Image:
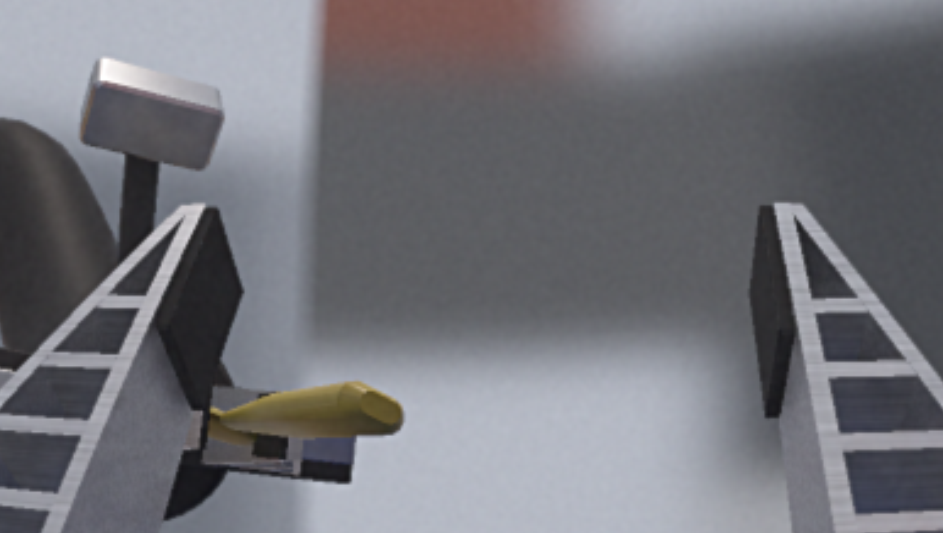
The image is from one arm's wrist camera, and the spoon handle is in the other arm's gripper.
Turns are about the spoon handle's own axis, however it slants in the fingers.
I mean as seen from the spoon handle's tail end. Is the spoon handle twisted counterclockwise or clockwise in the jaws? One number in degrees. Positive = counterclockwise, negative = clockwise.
17.5
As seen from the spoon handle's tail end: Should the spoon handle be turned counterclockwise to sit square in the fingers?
no
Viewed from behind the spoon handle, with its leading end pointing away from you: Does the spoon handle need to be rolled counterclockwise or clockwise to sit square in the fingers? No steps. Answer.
clockwise
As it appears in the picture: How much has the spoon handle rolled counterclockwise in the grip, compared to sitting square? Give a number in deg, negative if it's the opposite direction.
-17.5
